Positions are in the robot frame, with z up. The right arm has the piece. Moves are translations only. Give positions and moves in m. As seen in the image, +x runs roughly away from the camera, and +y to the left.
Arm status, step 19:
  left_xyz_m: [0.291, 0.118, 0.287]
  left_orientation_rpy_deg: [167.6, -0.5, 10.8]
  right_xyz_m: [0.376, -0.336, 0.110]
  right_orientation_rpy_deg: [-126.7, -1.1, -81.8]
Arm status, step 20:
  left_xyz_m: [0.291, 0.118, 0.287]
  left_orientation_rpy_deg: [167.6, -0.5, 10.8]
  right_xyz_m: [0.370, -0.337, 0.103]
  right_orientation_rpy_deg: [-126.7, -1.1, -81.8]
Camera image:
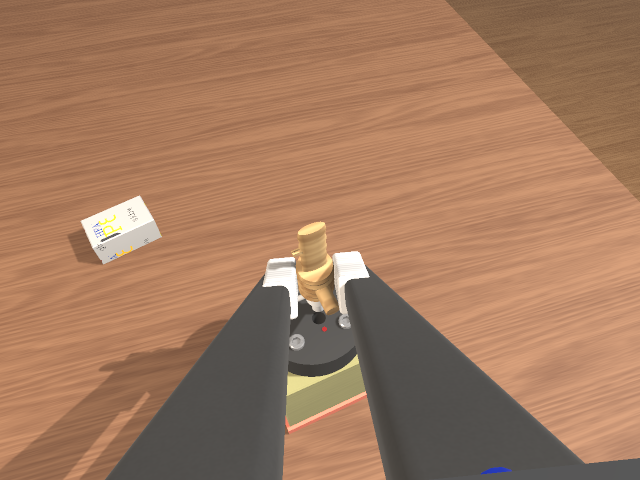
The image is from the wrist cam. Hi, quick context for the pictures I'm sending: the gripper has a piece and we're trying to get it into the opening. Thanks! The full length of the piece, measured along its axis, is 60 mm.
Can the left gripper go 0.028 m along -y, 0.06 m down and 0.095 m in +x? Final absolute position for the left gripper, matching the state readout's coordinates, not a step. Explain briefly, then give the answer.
Now at [0.291, 0.118, 0.287]
Move by [0.095, -0.028, -0.060]
x: 0.291 + 0.095 = 0.386
y: 0.118 - 0.028 = 0.090
z: 0.287 - 0.060 = 0.227
=> [0.386, 0.090, 0.227]

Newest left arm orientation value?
[167.6, -0.5, 10.8]

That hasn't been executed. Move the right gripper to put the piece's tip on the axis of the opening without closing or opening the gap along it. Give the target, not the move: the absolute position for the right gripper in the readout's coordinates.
[0.366, -0.337, 0.103]
